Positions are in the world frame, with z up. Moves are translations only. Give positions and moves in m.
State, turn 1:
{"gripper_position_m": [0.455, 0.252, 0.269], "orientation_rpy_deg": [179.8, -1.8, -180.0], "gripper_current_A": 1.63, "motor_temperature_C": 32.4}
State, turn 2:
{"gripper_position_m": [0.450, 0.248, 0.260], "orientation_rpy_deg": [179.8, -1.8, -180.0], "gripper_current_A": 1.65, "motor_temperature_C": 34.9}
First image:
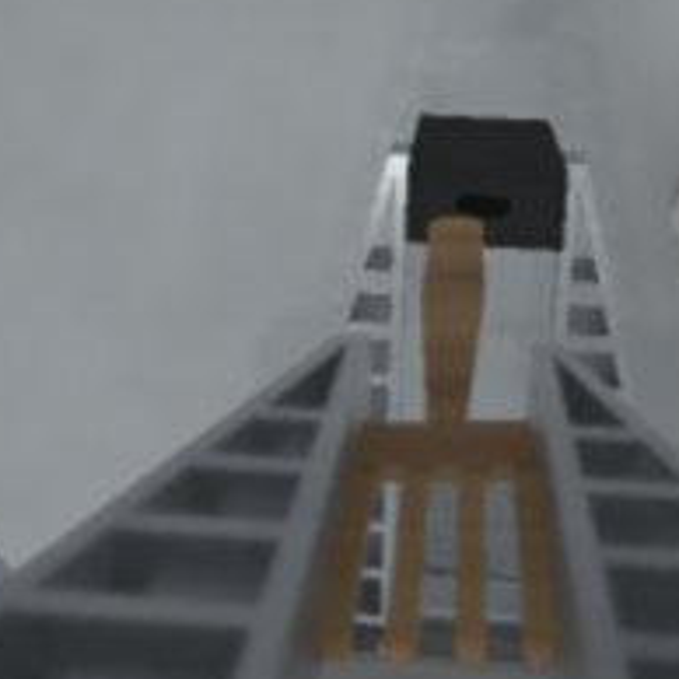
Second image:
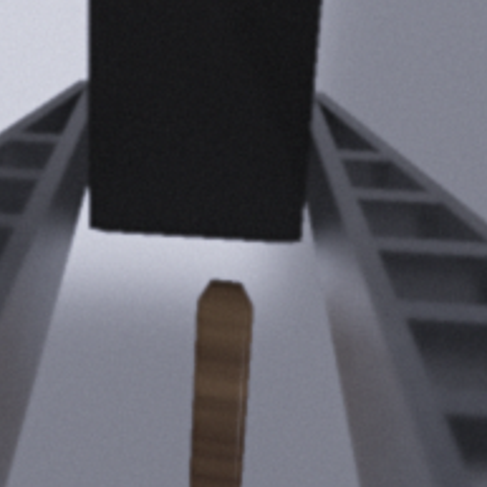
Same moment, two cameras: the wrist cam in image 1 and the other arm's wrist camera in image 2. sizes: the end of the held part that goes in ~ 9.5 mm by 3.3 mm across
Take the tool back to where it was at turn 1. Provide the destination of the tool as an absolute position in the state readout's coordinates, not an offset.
[0.455, 0.252, 0.269]
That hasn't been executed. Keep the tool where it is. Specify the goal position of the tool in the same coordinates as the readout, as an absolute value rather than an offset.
[0.450, 0.248, 0.260]
